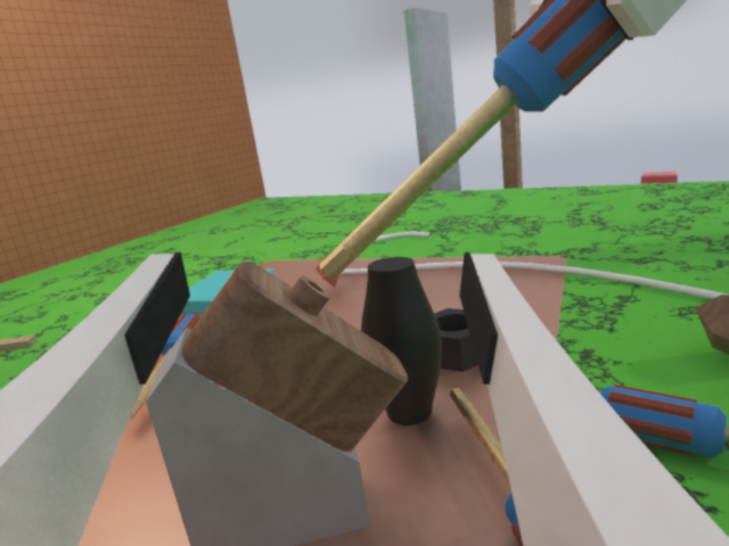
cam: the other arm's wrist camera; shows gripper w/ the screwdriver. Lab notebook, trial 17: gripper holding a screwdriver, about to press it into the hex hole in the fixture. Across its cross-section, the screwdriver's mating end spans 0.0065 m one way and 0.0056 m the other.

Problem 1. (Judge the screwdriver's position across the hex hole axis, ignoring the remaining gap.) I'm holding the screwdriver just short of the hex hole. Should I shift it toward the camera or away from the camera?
I should shift it away from the camera.
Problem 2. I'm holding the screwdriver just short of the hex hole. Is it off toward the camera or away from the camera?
It's off toward the camera.
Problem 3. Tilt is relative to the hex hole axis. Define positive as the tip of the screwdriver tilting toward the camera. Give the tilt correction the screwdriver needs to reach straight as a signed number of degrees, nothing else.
7
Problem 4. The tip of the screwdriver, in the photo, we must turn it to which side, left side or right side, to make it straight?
right
